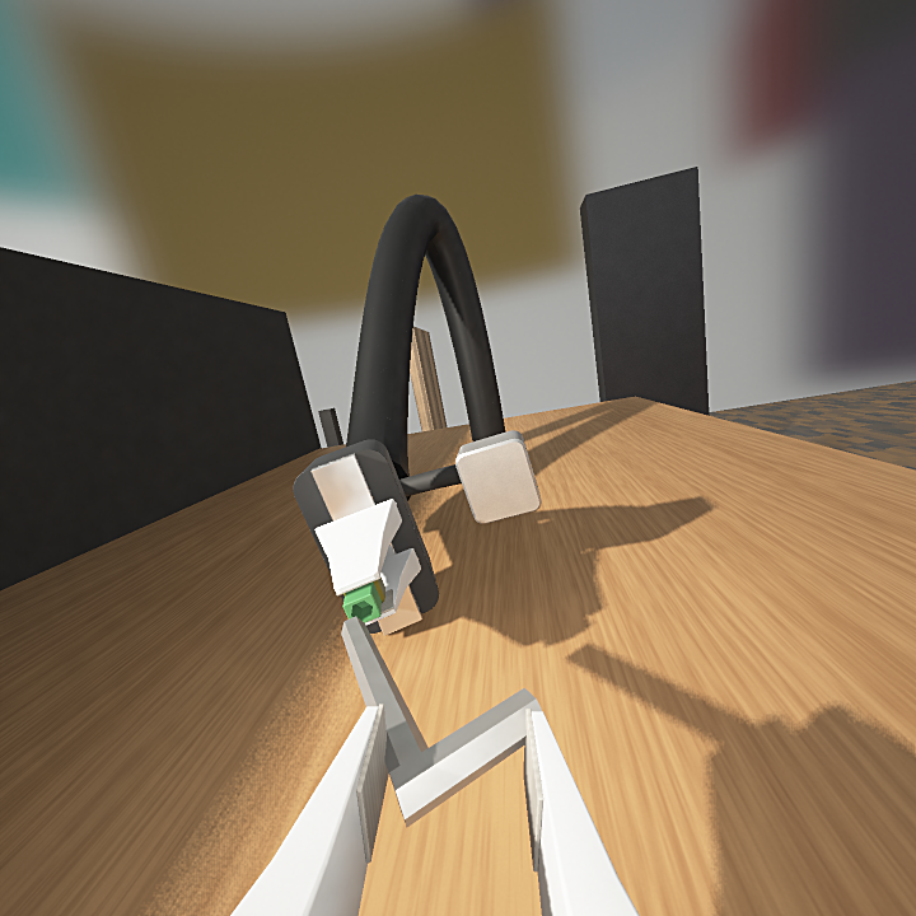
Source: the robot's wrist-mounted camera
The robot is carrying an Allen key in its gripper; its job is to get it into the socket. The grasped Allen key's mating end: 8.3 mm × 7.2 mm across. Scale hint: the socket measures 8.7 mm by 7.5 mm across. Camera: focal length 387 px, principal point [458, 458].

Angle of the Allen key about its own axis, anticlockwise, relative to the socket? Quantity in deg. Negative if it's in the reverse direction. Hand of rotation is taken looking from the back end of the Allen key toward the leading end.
-6
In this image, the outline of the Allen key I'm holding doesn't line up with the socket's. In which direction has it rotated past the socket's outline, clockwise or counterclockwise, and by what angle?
Clockwise, 6°.
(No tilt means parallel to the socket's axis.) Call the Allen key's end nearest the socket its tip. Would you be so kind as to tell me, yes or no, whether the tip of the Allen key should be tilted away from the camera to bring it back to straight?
No
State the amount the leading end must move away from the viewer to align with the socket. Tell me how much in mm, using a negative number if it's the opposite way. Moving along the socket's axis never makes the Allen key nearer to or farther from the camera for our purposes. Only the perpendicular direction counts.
-0.7
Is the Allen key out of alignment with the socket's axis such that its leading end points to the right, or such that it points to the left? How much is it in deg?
Left, 12 degrees
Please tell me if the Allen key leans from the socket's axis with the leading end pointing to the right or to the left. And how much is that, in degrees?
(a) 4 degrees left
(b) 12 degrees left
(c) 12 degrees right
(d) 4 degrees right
b
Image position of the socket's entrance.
[362, 611]
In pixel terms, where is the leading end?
[352, 627]
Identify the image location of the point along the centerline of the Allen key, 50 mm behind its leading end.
[387, 709]
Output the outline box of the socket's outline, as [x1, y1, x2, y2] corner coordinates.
[351, 601, 372, 621]
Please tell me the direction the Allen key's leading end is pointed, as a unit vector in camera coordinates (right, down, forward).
[-0.41, 0.02, 0.91]
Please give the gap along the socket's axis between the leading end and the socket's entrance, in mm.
9.7 mm
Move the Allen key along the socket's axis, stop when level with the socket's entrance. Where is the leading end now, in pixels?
[355, 612]
